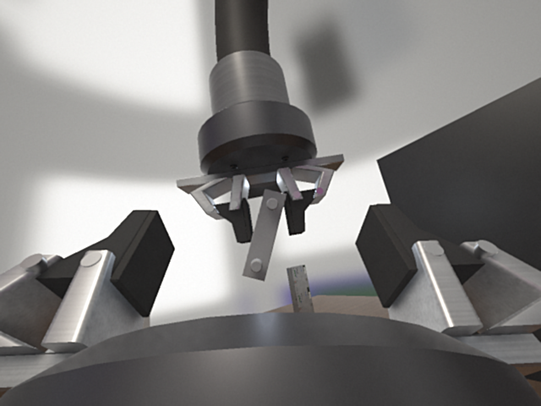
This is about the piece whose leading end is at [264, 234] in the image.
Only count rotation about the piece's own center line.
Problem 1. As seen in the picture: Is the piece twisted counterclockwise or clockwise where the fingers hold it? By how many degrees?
24° clockwise

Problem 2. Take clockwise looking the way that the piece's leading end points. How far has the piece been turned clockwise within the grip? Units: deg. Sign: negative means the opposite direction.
-24

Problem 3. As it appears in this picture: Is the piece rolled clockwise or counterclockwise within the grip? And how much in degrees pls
24° clockwise
